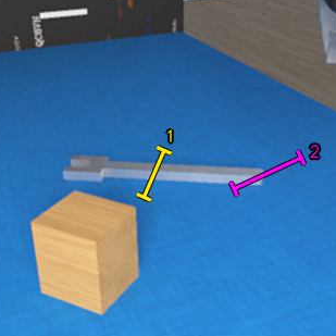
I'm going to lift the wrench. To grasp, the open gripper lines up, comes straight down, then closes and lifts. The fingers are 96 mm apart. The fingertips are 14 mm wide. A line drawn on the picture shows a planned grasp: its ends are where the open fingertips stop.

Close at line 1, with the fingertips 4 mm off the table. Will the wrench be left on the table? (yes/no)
no
